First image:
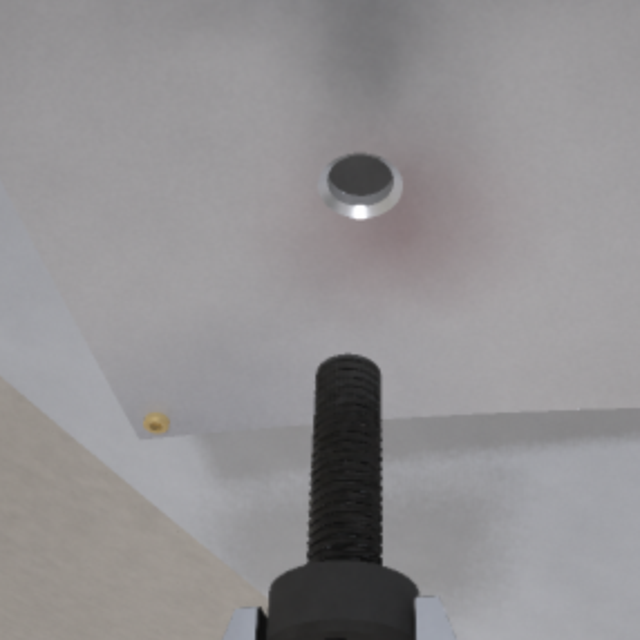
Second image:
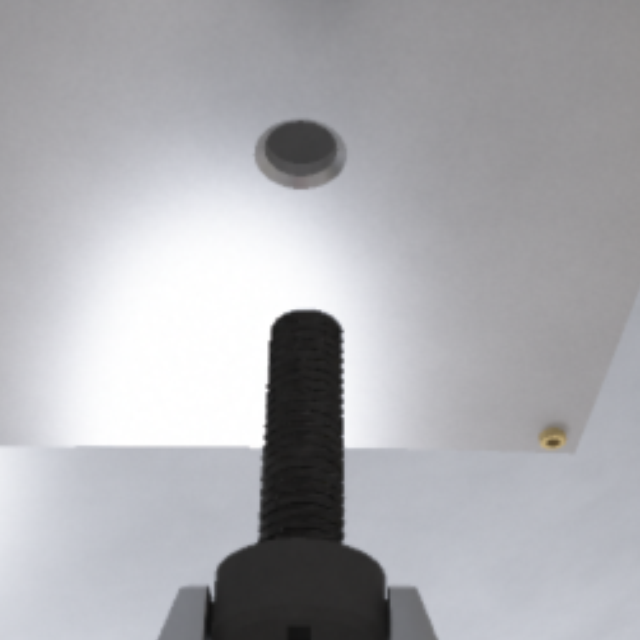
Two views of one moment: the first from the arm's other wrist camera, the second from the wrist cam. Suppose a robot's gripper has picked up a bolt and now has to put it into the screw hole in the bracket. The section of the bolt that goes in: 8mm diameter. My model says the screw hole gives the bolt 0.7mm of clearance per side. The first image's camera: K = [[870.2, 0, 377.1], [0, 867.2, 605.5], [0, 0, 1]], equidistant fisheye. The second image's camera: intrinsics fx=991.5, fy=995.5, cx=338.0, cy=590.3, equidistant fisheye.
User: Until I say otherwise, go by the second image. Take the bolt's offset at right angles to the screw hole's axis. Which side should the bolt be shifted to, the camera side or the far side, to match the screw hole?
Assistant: The far side, 3.0 mm.
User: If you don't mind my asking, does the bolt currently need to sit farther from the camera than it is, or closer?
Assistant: farther
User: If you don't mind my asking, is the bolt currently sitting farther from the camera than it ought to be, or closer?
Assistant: closer
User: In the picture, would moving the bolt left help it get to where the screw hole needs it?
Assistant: Yes
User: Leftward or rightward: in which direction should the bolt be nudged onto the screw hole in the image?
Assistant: Leftward
